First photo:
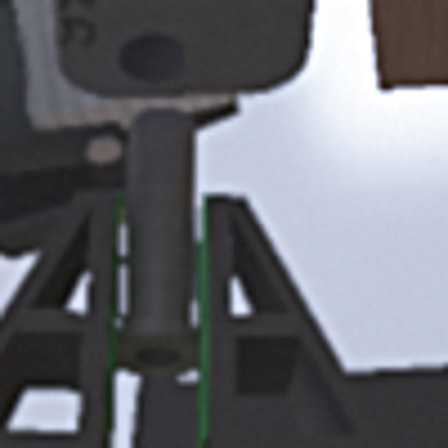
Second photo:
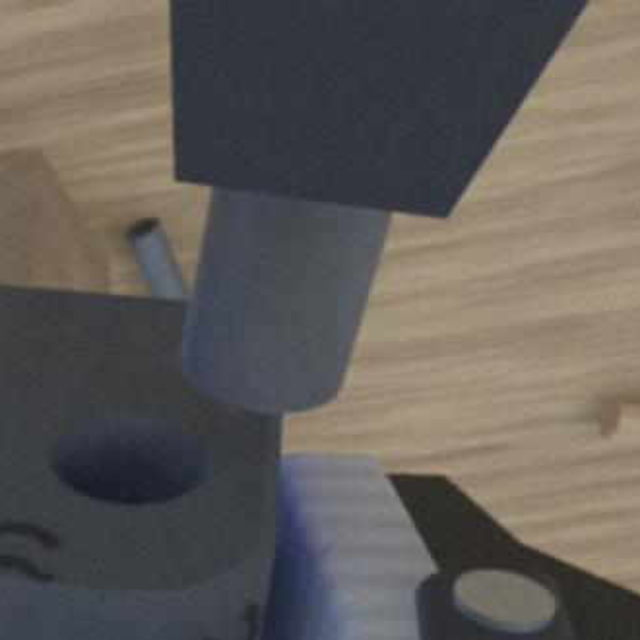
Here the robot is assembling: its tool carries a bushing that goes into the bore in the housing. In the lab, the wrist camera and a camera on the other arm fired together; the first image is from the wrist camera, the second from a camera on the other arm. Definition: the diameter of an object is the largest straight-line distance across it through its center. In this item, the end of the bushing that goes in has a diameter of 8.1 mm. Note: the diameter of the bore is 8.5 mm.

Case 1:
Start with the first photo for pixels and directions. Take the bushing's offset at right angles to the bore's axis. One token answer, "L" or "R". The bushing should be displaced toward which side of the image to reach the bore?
L
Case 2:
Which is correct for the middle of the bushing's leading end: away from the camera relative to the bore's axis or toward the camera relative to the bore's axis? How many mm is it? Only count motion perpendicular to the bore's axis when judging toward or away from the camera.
Away, 6 mm
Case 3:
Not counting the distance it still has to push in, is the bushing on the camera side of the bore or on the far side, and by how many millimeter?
On the far side, 6 mm.
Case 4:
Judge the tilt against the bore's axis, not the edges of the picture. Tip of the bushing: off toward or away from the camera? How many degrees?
Toward, 4.2°
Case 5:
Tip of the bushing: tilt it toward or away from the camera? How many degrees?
Away, 4.2°
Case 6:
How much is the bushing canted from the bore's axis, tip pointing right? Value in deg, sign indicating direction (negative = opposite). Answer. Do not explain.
3.5
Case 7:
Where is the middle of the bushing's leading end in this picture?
(162, 127)
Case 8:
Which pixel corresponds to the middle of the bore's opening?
(153, 58)
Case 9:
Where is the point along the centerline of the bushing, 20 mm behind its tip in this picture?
(159, 269)
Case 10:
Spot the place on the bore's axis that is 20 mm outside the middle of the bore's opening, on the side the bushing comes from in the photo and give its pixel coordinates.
(160, 187)
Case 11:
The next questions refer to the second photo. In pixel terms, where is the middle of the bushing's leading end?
(261, 365)
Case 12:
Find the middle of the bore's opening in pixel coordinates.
(128, 457)
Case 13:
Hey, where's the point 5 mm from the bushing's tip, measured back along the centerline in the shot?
(282, 276)
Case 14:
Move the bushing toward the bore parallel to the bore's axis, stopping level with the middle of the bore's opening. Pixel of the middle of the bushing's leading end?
(247, 459)
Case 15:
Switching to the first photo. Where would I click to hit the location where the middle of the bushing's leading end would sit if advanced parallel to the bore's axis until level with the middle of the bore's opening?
(160, 93)
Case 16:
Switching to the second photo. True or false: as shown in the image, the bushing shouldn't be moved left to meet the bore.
False
